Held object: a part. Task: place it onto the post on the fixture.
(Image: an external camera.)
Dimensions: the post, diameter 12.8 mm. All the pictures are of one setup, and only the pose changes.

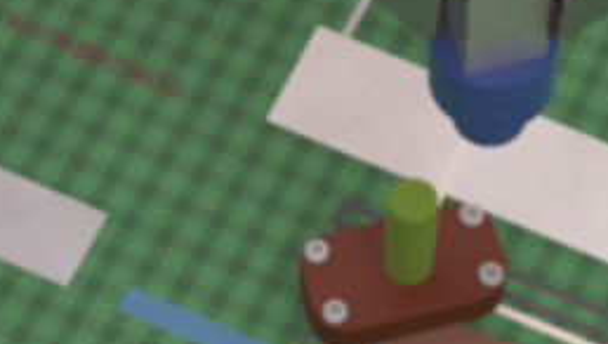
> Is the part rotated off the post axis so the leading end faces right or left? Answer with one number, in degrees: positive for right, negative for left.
+2

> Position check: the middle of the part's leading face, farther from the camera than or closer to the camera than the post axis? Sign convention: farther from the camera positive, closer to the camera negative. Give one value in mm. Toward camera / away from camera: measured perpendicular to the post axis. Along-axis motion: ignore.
+10.7

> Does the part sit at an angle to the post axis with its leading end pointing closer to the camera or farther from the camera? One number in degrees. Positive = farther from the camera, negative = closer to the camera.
0
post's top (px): (413, 200)

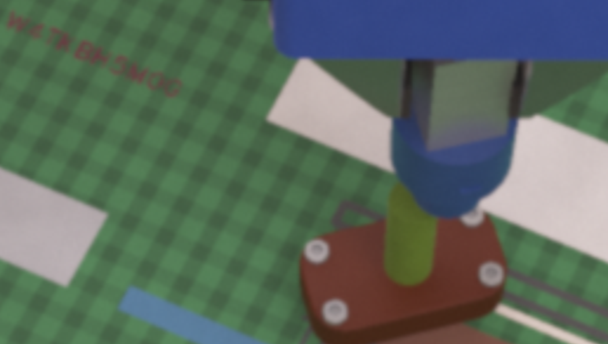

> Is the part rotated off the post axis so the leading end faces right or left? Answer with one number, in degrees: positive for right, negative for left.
0

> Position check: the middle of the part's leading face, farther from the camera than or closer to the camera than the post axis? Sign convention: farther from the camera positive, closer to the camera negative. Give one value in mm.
+3.2

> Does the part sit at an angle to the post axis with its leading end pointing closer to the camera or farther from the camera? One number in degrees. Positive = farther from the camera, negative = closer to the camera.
0
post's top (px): (413, 200)

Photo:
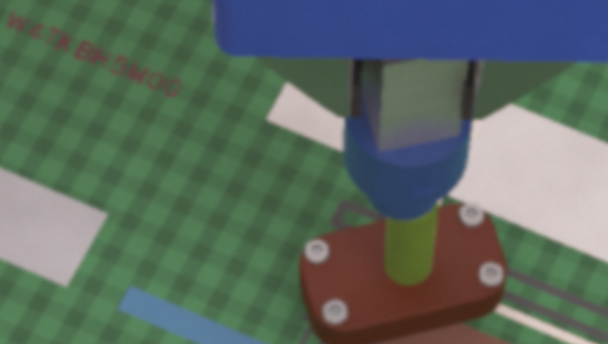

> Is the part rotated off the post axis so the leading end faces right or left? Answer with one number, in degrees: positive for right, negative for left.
0

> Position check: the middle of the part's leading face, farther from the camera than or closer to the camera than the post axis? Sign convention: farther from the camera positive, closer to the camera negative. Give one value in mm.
-3.0

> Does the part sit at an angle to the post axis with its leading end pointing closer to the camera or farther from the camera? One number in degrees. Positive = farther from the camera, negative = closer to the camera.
0
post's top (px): (413, 200)

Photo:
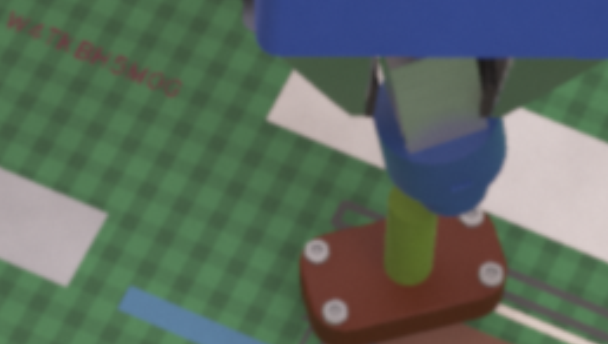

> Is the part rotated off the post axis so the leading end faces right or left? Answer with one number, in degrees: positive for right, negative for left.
+9

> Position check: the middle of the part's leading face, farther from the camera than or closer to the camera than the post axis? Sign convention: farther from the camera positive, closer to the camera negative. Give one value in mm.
+1.2

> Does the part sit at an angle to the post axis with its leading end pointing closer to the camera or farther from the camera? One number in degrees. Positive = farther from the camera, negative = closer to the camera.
+1
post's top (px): (413, 200)
